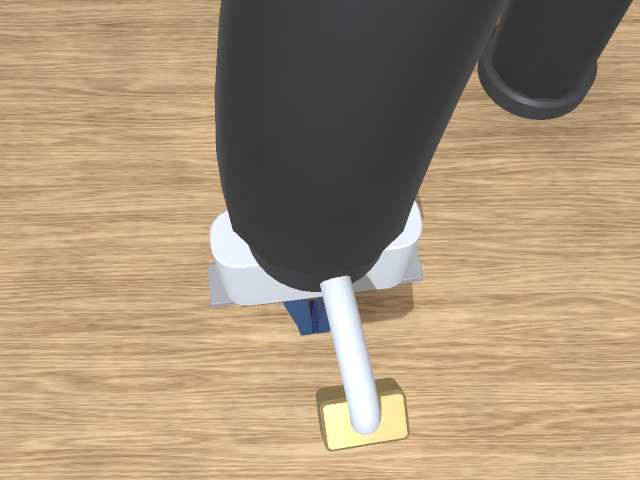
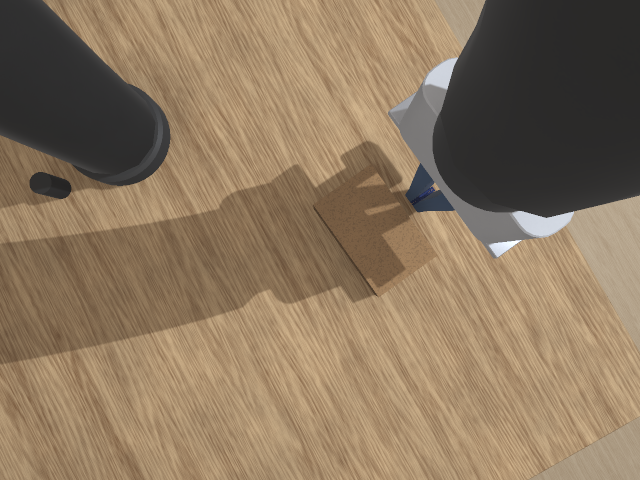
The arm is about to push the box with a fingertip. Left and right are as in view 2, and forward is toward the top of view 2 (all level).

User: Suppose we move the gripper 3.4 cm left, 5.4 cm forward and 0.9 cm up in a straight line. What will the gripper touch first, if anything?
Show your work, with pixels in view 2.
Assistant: Path of the gripper's tip: [417, 199] to [380, 136]
Height above the table: 0.7 cm to 1.6 cm
Nothing is in the way.
Answer: Nothing
